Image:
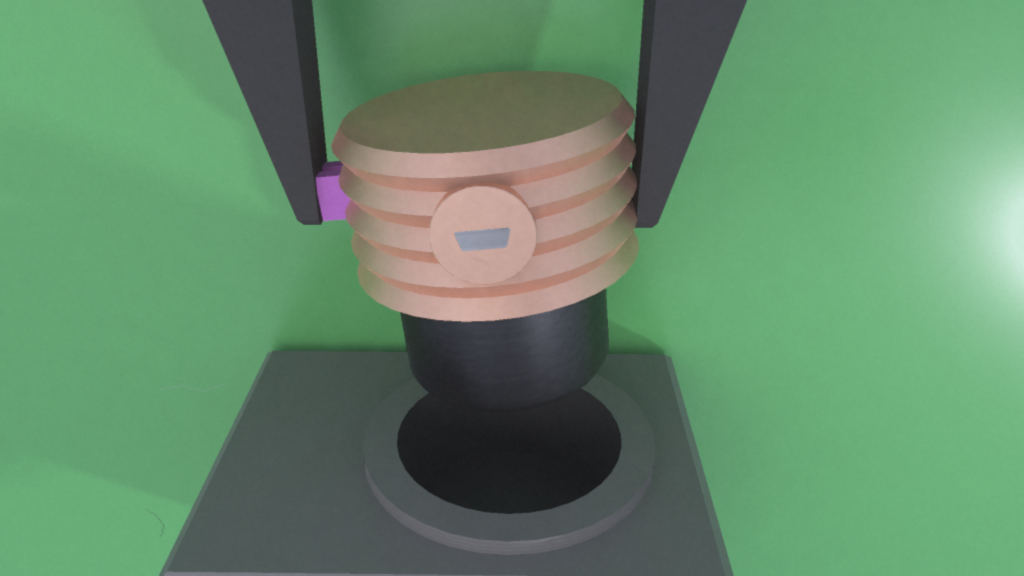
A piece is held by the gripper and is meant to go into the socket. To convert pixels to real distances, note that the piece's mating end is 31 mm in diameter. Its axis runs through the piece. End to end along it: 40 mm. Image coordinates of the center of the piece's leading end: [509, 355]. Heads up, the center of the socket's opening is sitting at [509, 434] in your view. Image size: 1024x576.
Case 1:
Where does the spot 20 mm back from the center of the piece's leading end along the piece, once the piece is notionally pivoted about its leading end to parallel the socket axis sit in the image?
[510, 239]
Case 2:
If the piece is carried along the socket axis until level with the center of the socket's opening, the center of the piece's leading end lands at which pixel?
[509, 417]
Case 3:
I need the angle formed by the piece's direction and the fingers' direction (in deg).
6
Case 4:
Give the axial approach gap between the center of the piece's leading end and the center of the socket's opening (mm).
11.9
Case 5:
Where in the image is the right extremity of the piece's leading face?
[603, 347]
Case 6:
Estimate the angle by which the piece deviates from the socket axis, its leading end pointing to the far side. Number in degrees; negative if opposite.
-1
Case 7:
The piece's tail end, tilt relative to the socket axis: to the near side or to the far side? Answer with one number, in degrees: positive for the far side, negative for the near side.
1
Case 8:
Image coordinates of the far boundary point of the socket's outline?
[509, 371]
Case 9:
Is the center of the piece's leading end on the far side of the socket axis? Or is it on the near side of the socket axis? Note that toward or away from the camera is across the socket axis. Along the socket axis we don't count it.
Far side
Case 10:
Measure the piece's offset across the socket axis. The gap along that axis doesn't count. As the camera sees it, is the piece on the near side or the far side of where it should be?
the far side
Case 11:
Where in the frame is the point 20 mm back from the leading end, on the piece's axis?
[496, 239]
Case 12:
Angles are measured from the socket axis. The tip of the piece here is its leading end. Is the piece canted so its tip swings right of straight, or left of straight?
Right
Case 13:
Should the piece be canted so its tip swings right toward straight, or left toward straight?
Left
